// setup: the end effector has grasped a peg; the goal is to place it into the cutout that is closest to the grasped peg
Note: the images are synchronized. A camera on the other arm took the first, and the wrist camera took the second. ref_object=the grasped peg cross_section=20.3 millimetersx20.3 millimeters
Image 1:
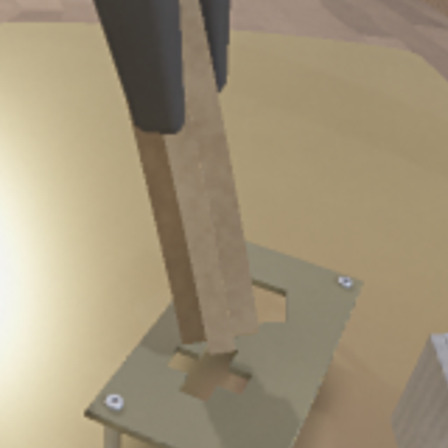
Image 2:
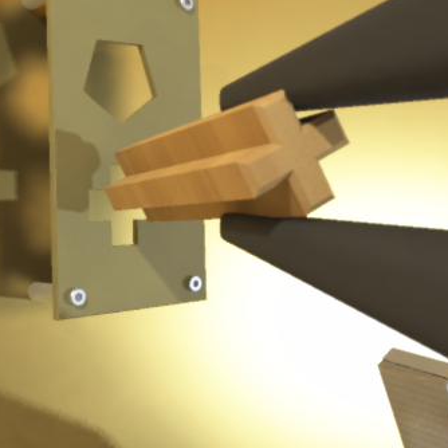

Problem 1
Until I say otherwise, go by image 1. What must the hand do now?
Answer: Tilt the peg's tail end 17.1° right and 6.7° toward the camera, pivoting on its tip. Twist it 25.5° clockwise, as seen from its tail end. Move the peg 0.2 cm left and 0.6 cm toward the camera. Then slide it straight in.

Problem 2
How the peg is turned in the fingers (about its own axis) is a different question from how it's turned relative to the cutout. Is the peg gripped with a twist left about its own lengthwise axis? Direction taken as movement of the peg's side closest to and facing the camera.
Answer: No

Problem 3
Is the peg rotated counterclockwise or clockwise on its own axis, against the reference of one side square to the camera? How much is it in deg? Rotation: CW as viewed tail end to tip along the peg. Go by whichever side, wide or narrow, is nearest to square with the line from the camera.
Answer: Clockwise, 2.4°

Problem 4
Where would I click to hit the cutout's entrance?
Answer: [208, 369]

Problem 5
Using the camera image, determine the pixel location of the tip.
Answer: [220, 334]

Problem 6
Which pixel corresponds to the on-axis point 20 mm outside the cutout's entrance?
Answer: [218, 311]

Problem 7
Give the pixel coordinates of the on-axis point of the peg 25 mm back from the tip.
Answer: [204, 250]

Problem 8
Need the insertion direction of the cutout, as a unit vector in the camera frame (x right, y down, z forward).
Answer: [-0.03, 0.73, 0.68]

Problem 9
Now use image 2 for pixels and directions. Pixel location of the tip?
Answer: [140, 182]

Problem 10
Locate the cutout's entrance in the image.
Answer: [124, 204]

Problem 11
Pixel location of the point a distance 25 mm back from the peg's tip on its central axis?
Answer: [170, 176]

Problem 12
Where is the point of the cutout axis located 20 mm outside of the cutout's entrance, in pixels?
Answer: [167, 203]

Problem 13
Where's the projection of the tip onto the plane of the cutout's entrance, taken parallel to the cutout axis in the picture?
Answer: [123, 183]

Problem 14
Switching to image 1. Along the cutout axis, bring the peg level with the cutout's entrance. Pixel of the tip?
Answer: [217, 356]

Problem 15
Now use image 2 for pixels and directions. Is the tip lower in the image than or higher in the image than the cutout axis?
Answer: Higher

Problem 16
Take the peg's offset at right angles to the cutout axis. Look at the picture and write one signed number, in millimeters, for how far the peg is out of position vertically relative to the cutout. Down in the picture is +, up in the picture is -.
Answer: -6 mm
